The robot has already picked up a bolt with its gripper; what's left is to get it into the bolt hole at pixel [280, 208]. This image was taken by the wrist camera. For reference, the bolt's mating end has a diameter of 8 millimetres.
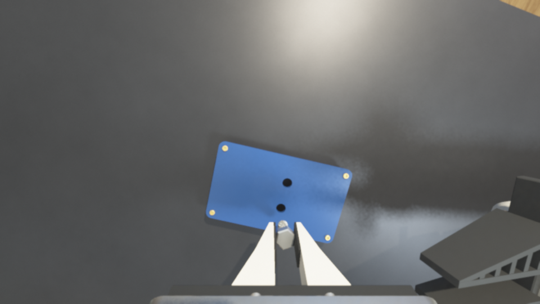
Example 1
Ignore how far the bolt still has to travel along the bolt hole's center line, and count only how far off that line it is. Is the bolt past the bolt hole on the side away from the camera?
Yes
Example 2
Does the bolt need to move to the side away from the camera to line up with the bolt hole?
No
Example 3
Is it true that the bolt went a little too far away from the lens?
Yes
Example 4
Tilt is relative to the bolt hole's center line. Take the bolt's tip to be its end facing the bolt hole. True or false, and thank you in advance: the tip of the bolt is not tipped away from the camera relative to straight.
False
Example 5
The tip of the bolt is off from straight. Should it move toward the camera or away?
toward
